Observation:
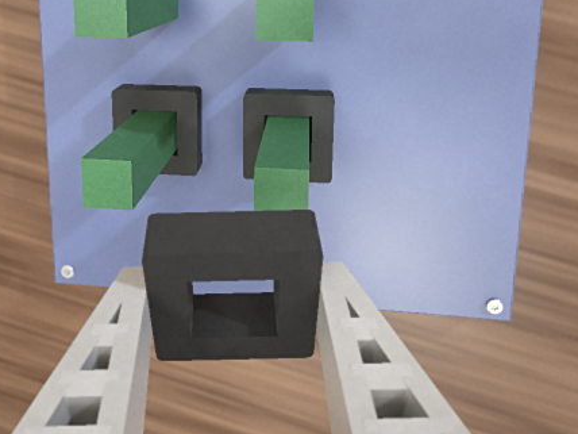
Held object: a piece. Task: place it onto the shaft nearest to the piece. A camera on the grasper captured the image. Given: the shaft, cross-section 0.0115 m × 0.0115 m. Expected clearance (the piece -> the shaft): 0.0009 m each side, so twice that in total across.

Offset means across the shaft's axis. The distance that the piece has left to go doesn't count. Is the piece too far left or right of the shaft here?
left
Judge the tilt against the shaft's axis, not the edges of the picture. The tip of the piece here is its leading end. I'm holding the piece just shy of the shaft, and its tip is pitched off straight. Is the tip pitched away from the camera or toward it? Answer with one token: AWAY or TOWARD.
TOWARD
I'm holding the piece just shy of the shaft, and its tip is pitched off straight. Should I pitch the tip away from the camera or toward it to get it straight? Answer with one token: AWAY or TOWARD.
AWAY
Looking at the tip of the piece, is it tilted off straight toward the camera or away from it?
Toward
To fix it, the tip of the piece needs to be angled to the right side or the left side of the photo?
It needs to be angled to the right side.
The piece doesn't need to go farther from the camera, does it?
No, it doesn't.
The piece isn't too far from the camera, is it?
Yes, it is.
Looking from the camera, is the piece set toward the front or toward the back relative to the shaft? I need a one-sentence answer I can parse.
It is set toward the back.
